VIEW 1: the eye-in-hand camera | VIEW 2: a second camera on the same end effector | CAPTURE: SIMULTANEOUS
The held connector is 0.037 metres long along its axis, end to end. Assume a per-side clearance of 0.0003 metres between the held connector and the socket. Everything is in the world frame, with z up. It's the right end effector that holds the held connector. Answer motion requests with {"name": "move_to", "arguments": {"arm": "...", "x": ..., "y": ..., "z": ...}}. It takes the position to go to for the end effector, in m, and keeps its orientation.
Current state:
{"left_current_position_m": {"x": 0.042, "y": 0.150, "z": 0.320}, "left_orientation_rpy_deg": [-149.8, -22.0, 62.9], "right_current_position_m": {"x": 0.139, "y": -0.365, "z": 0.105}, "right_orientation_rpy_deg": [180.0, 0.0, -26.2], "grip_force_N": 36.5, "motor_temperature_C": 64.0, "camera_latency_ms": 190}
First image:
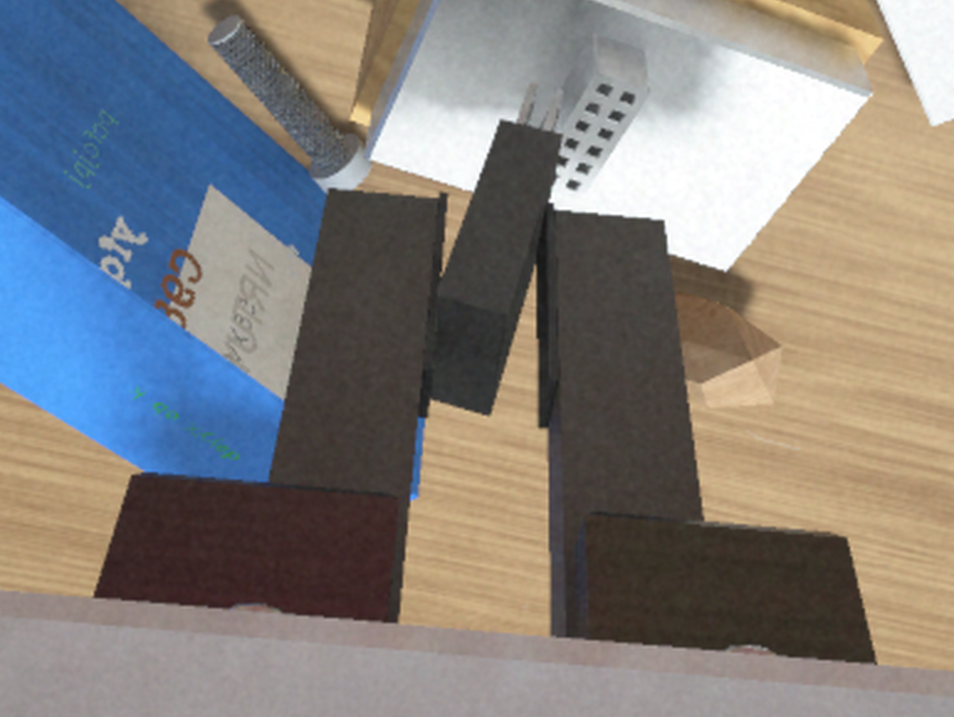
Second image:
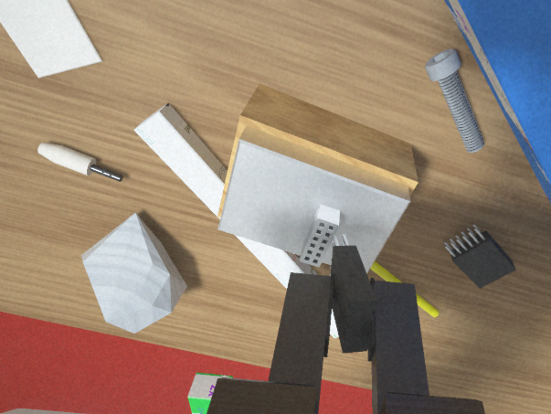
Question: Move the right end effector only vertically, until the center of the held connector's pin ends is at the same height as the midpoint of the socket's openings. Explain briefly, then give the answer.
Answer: Now at {"x": 0.139, "y": -0.365, "z": 0.105}
Move by {"x": 0.000, "y": 0.000, "z": -0.003}
x: 0.139 + 0.000 = 0.139
y: -0.365 + 0.000 = -0.365
z: 0.105 - 0.003 = 0.102
Answer: {"name": "move_to", "arguments": {"arm": "right", "x": 0.139, "y": -0.365, "z": 0.102}}
